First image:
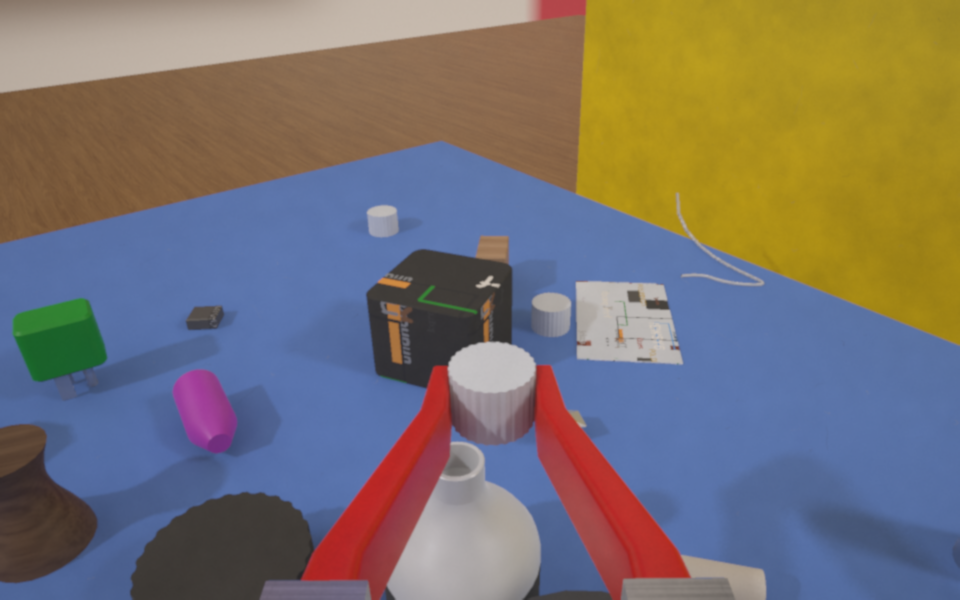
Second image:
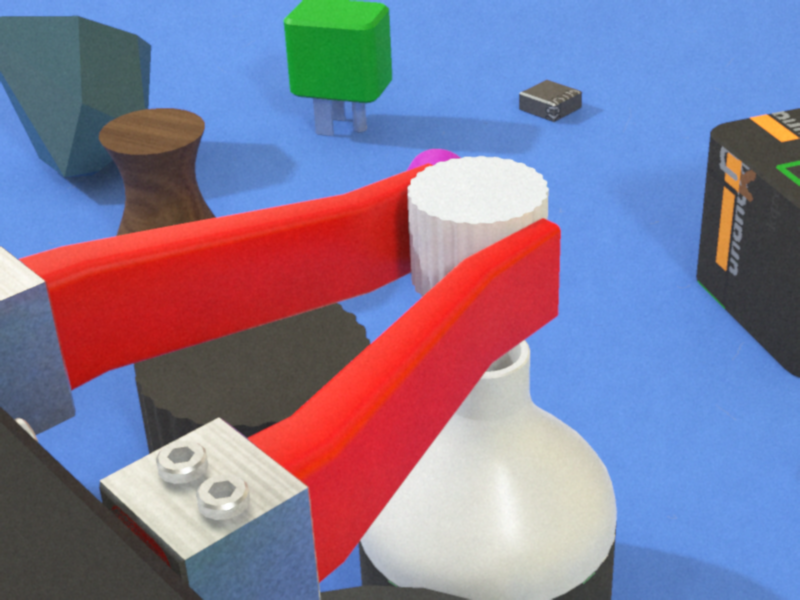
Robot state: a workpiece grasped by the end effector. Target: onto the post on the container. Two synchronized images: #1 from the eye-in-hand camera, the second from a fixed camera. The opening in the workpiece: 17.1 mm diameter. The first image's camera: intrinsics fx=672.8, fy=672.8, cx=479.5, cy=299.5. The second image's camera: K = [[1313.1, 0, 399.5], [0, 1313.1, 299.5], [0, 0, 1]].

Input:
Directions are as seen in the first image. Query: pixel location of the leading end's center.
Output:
(492, 417)

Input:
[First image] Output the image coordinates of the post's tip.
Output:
(456, 460)

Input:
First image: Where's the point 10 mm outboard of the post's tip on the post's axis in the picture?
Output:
(455, 433)

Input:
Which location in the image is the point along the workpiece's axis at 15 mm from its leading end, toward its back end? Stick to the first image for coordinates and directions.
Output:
(491, 369)

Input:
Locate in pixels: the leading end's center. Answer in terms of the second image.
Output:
(478, 276)

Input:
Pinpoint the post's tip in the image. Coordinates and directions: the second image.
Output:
(484, 350)

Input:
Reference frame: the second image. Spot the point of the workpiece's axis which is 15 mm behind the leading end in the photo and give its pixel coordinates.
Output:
(477, 194)

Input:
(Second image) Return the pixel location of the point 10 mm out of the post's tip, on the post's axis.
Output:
(484, 304)

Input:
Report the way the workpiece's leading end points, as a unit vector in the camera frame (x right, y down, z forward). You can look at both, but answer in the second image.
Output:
[0.04, 0.84, 0.55]

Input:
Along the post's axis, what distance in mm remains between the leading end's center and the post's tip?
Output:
25.8 mm

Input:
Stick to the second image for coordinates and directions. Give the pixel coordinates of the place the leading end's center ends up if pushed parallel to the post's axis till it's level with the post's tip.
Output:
(479, 403)

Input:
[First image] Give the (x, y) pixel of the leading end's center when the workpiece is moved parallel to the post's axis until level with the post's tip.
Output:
(493, 489)

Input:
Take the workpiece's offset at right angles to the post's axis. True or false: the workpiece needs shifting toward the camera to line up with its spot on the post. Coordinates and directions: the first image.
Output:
False

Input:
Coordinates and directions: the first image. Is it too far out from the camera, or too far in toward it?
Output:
Too far in toward the camera, 12.1 mm.

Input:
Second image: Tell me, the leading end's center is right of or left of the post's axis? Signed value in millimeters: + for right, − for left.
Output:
-0.9

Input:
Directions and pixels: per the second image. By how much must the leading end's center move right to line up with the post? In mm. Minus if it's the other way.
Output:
0.9
